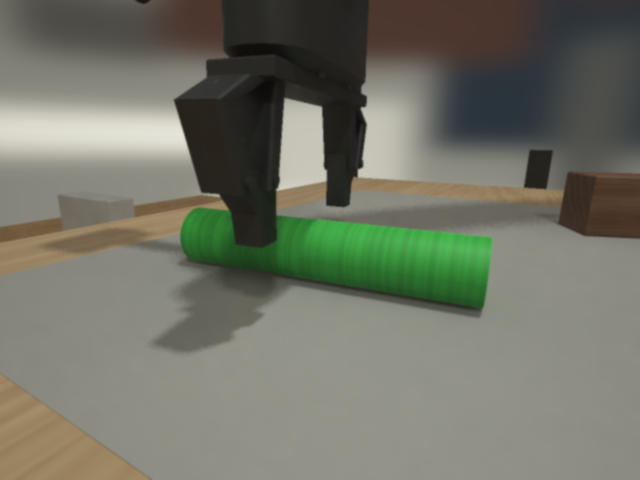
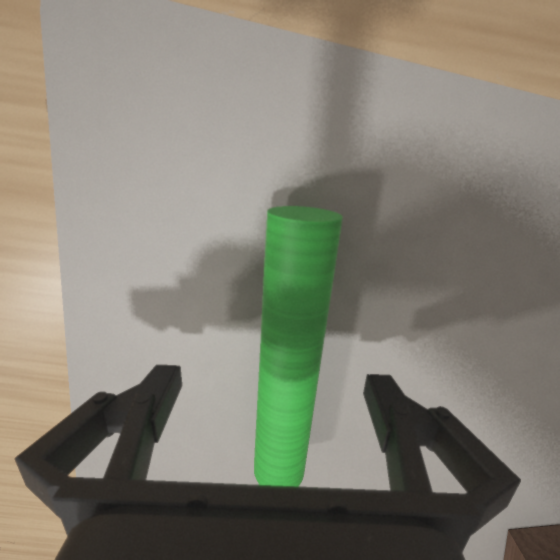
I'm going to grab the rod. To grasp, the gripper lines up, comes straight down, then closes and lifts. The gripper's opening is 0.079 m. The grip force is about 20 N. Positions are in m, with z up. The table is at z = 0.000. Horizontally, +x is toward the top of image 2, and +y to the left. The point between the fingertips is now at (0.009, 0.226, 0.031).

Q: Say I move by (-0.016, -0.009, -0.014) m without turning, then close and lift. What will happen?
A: It's held firmly, and lifts cleanly.

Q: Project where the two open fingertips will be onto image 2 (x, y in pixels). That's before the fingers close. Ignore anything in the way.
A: (213, 381) and (373, 389)

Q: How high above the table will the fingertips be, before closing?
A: 0.017 m

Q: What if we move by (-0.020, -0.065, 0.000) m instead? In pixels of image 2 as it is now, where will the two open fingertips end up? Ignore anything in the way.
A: (329, 411) and (502, 418)

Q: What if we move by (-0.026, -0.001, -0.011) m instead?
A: (196, 402) and (355, 409)

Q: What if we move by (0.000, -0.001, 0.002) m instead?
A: (182, 378) and (367, 386)

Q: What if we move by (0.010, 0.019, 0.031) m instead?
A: (93, 414) and (333, 425)

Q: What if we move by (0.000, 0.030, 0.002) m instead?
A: (109, 377) and (294, 386)

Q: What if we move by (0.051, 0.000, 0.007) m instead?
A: (157, 270) and (385, 280)

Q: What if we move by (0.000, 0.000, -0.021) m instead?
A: (194, 346) and (354, 353)
